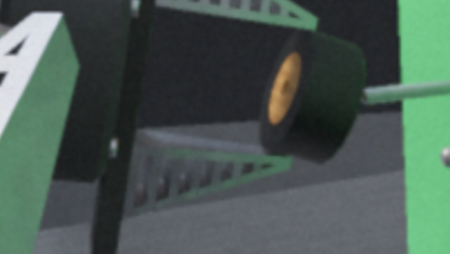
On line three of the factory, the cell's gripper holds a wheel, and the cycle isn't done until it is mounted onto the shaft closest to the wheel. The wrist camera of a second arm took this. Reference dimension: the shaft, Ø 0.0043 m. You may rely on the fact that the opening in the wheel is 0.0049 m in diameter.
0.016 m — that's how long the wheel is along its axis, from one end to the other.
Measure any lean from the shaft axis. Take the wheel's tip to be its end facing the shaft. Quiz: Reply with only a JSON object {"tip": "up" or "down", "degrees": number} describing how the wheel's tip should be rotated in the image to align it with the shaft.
{"tip": "up", "degrees": 22}

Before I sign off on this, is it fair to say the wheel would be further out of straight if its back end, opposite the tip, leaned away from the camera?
No

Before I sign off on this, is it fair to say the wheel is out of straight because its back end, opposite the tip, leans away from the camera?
No

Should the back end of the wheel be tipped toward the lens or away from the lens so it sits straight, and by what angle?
Away from the lens, 10°

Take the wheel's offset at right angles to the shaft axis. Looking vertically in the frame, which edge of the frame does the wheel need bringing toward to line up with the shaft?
The top edge
